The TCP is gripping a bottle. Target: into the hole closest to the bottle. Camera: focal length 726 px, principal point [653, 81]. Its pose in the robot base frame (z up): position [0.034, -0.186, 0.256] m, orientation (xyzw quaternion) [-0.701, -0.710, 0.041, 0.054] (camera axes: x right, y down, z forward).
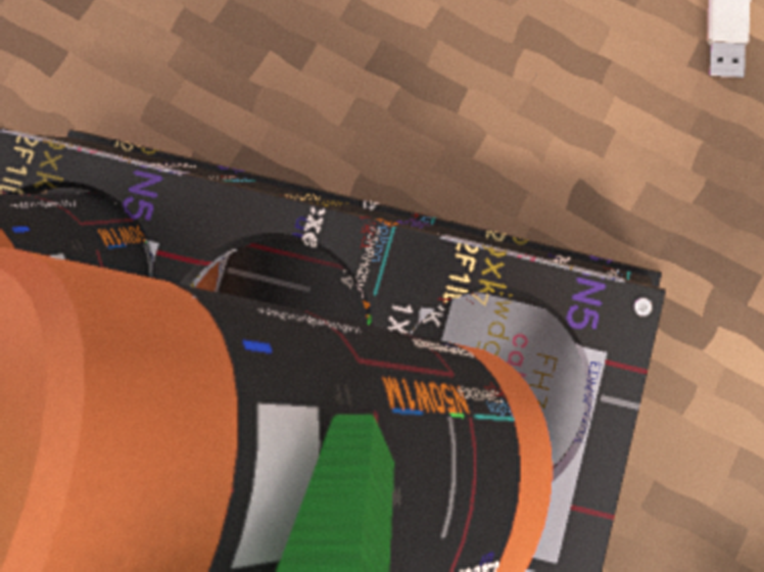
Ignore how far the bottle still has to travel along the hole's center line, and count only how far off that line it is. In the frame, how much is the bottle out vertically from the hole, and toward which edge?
2.7 mm, toward the bottom edge
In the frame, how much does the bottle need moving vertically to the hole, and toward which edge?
2.7 mm, toward the top edge
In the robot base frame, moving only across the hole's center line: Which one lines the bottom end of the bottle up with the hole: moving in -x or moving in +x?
-x
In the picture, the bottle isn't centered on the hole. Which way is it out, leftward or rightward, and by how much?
Rightward, 1.9 mm
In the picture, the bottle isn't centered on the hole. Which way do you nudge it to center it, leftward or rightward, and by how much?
Leftward, 1.9 mm
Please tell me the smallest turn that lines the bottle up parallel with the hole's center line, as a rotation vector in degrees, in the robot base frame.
[-22, 18, 0]
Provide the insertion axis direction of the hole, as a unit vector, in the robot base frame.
[0.00, 0.00, -1.00]
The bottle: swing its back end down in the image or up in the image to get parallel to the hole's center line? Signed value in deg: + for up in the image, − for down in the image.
-18.0
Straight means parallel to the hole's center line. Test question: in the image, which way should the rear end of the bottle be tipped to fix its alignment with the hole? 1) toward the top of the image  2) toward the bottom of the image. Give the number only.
2
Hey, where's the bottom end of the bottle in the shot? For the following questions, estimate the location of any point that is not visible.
[444, 479]
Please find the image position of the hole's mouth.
[485, 395]
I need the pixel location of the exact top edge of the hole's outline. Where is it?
[488, 292]
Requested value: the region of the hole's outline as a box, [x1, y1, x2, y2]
[386, 293, 584, 501]
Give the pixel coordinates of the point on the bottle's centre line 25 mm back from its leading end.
[363, 484]
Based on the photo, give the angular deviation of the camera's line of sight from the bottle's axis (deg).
34.1
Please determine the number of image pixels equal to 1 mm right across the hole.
3.6
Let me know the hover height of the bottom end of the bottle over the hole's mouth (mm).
49.9
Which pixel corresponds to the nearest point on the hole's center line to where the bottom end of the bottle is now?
[435, 465]
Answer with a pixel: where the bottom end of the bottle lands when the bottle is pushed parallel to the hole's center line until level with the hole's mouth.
[492, 405]
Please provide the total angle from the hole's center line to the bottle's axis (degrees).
28.2
